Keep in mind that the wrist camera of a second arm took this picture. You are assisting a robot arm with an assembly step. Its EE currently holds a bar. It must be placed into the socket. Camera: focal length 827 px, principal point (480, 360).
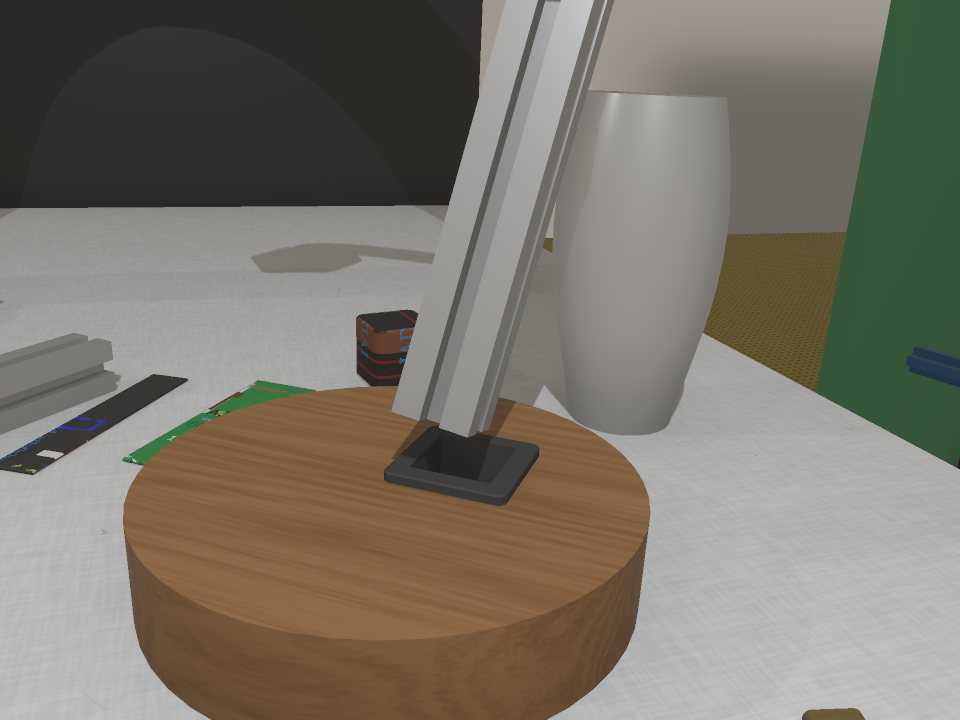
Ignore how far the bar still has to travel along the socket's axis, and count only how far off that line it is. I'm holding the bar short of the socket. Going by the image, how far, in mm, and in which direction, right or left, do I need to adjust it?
6.1 mm, right

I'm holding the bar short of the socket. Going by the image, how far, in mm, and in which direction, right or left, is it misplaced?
6.1 mm, left

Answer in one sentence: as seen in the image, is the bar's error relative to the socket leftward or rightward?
Its error is leftward.

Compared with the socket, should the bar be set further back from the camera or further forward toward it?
Further back

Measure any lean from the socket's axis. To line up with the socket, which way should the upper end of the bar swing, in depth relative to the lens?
Toward the lens

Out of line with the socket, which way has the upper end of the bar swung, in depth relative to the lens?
Away from the lens

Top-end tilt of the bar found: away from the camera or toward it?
The top end is tilted 13.4° away from the camera.

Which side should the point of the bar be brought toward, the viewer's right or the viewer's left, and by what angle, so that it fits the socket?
The viewer's right, 13.7°

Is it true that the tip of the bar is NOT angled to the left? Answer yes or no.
no

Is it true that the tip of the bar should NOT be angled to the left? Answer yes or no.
yes
